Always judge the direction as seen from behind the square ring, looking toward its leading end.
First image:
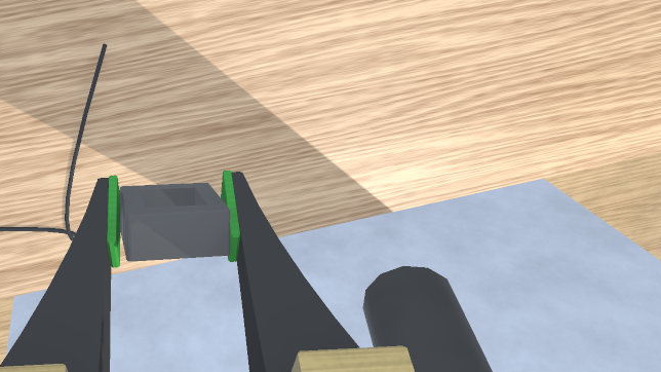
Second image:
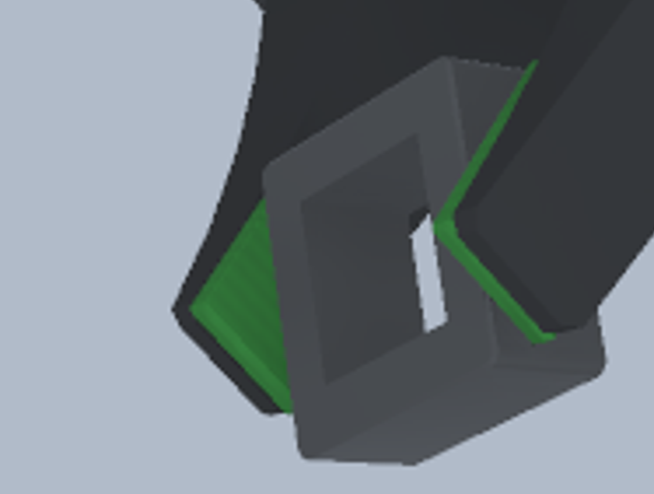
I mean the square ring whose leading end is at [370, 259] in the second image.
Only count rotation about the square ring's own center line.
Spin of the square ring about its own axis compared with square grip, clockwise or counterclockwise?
clockwise
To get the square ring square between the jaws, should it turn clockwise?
no
